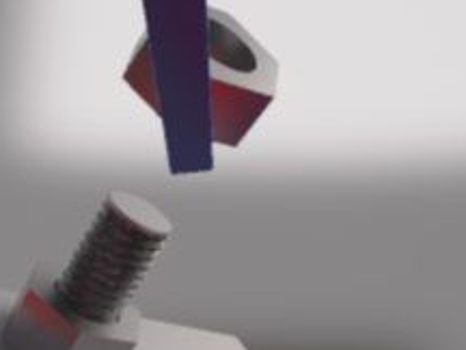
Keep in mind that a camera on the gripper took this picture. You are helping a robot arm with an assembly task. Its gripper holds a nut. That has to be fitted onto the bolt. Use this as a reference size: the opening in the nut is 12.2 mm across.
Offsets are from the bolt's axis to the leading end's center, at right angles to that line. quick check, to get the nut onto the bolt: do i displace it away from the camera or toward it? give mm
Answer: away from the camera, 2.3 mm
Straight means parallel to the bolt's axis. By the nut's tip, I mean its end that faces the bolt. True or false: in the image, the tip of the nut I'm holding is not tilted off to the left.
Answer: False
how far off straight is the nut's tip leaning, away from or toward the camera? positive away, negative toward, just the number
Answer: +15°
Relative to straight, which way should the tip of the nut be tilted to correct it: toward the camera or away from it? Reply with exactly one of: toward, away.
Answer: toward
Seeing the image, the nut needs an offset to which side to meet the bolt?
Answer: The right
